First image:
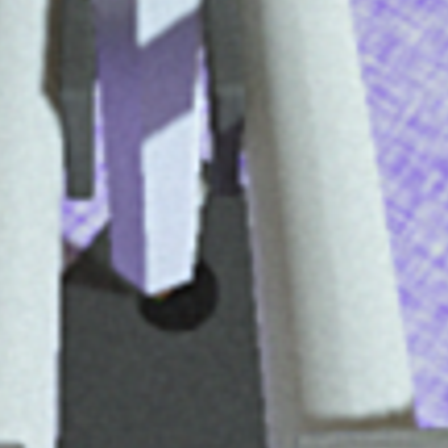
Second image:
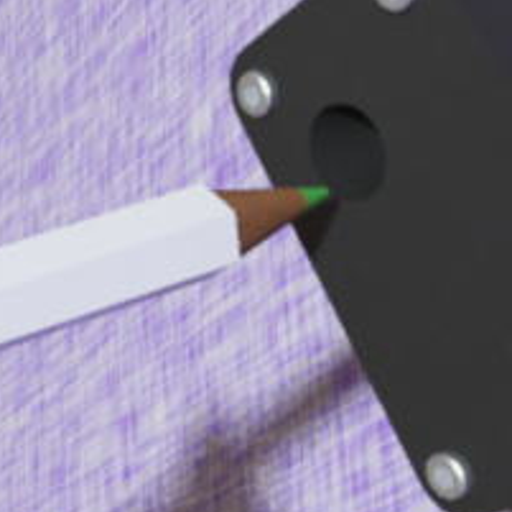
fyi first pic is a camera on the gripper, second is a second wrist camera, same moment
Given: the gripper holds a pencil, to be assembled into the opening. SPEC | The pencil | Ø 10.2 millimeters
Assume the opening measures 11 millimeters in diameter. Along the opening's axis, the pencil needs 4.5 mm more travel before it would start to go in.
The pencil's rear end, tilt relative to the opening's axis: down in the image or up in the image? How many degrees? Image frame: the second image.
0°
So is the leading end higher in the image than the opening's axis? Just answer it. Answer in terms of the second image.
No
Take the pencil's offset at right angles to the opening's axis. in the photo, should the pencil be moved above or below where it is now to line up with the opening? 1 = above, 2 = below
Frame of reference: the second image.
1
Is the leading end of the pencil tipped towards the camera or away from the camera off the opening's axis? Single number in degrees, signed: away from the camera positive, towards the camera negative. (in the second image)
0
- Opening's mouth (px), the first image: x=176, y=291
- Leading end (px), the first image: x=155, y=296
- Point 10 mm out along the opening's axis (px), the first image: x=176, y=265
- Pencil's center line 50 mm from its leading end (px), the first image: x=152, y=138
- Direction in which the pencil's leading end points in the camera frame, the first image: [0.00, 0.51, 0.86]
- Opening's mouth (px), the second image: x=346, y=152
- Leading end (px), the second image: x=324, y=192
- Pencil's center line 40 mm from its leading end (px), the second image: x=22, y=292
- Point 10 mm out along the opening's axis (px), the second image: x=276, y=175
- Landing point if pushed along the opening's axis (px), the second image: x=356, y=181
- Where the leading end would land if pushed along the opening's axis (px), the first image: x=156, y=307
